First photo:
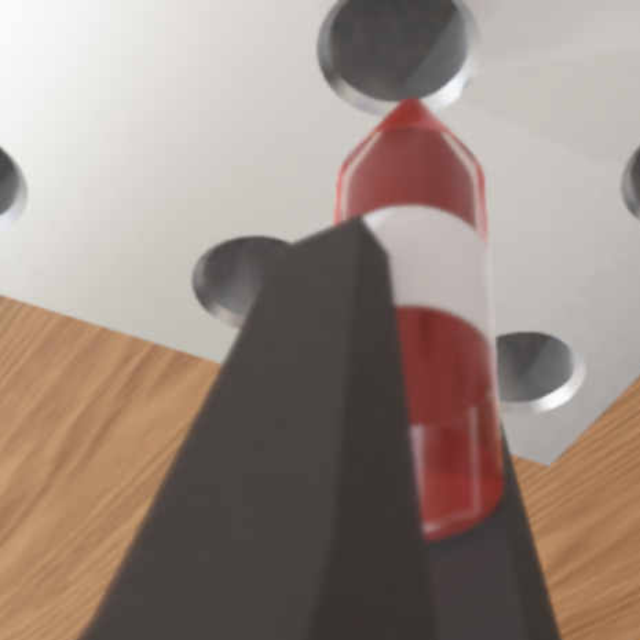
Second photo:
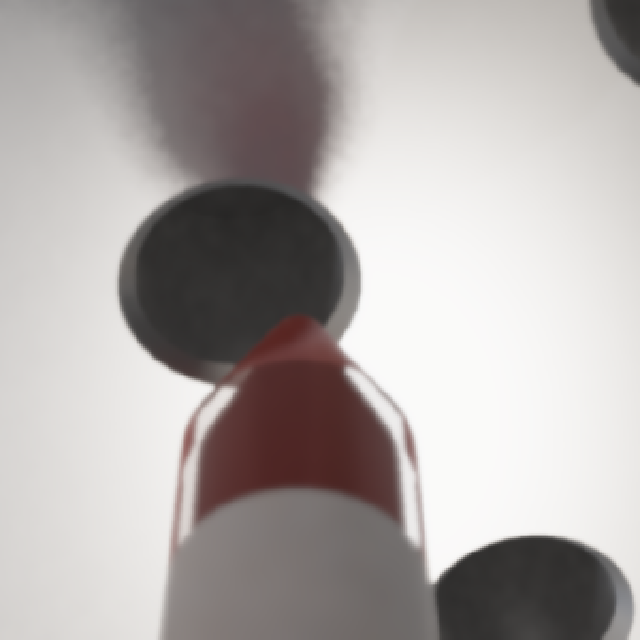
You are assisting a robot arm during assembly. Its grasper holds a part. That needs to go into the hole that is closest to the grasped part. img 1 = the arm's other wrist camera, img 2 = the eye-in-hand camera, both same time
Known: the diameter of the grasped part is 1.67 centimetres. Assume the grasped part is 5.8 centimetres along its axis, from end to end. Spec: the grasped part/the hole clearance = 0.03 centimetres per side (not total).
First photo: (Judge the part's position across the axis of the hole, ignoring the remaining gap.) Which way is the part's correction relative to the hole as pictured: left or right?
Left
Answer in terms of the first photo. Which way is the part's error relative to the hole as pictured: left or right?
Right
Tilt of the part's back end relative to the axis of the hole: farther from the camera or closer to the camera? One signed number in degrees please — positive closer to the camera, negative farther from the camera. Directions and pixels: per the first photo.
3
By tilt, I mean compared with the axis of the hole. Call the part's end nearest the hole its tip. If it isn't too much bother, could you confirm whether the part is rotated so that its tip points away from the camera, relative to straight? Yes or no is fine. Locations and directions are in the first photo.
Yes
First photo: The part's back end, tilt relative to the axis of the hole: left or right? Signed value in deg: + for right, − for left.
-1
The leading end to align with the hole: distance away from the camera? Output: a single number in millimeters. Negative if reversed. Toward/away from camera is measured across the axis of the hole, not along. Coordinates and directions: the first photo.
-4.2
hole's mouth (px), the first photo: (399, 51)
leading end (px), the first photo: (411, 113)
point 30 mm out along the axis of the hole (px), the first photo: (402, 216)
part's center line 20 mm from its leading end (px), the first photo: (410, 217)
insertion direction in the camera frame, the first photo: [0.01, -0.76, 0.64]
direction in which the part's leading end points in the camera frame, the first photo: [0.03, -0.73, 0.69]
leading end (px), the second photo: (299, 338)
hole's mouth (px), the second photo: (240, 286)
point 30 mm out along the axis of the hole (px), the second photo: (252, 533)
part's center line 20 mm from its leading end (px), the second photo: (298, 505)
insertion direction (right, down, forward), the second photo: [-0.05, -0.43, 0.90]
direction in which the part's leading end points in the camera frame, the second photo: [0.01, -0.43, 0.90]
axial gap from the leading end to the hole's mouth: 6.7 mm
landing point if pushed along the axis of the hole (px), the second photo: (294, 292)
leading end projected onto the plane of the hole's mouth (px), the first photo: (410, 80)
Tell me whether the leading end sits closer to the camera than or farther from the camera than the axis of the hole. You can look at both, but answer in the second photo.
farther
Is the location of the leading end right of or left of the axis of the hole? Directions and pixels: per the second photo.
right
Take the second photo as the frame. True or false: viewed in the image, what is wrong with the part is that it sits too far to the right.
True
